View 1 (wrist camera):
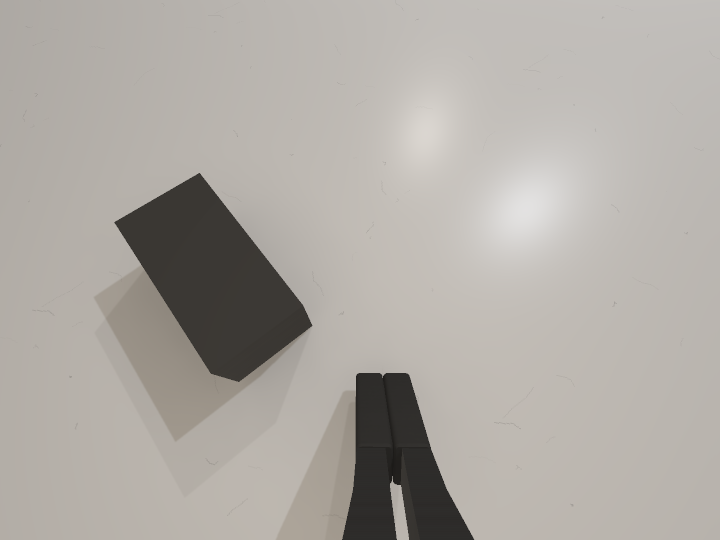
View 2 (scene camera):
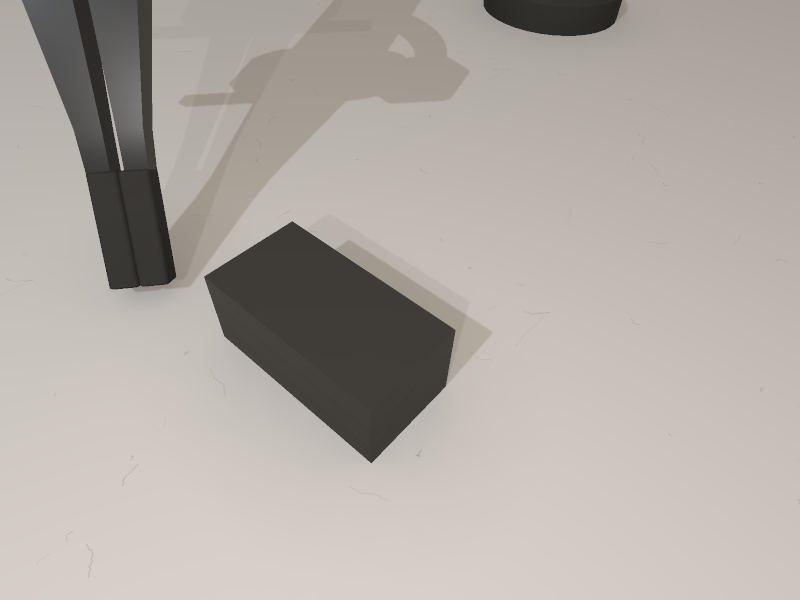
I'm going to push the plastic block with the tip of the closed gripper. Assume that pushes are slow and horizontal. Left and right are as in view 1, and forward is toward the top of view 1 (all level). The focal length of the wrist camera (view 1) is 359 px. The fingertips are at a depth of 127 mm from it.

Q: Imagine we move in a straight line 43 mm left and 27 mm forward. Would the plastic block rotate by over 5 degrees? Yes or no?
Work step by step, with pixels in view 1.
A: The push goes from [382, 388] to [269, 313].
In view 1, it goes mostly left.
The center of mass is at [219, 277]. Projected to the push's height, it's at [227, 285].
The push's line passes through the center of mass.
Pushing left, through the center of mass, slides it with almost no turn.
Answer: No

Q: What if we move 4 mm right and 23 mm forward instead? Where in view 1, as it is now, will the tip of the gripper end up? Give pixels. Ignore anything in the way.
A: [391, 323]

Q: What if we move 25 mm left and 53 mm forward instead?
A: [317, 252]

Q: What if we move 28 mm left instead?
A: [304, 388]
